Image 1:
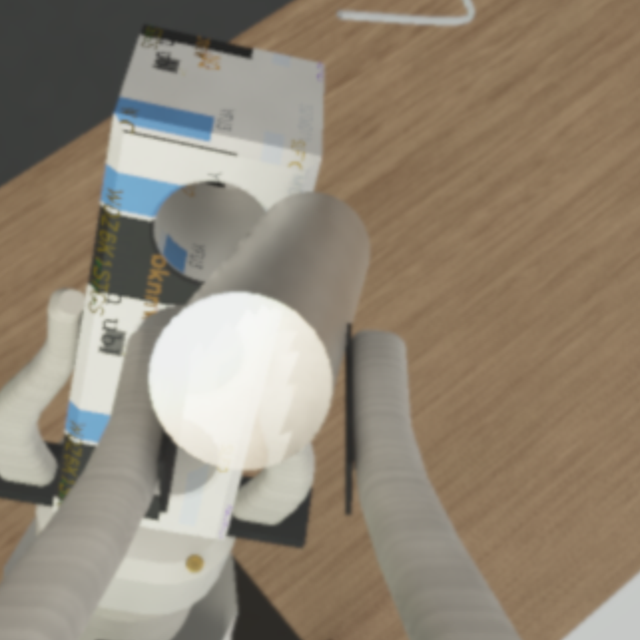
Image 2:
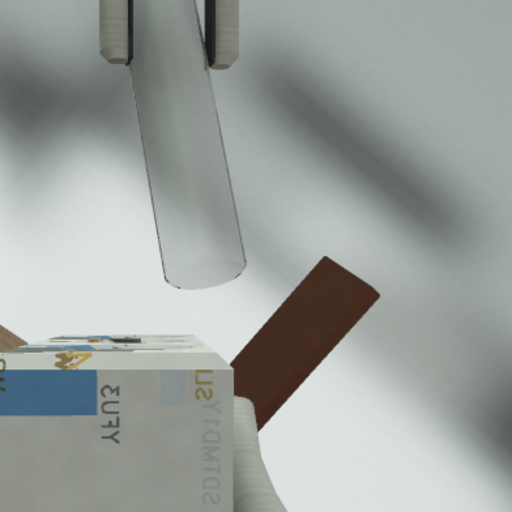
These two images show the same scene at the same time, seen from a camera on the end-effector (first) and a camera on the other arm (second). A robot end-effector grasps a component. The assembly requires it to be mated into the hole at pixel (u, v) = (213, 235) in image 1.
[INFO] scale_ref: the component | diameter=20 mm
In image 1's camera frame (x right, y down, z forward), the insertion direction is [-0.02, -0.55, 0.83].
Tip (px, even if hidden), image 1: (311, 249)
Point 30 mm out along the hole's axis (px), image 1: (197, 330)
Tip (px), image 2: (206, 275)
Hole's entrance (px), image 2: (136, 336)
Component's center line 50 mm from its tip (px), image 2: (173, 91)
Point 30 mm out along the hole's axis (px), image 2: (136, 203)
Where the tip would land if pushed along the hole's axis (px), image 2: (206, 335)
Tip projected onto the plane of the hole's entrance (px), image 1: (313, 207)

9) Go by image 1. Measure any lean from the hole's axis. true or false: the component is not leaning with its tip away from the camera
false

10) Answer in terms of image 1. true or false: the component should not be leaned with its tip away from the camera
true

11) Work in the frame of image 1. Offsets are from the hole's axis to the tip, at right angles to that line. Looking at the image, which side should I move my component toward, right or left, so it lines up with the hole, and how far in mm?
Left, 17 mm

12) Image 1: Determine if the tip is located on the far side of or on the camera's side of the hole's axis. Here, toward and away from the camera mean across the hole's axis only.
Camera's side

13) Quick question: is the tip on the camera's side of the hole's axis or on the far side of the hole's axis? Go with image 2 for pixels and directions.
Far side

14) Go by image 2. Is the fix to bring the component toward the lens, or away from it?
Toward the lens, 10 mm.
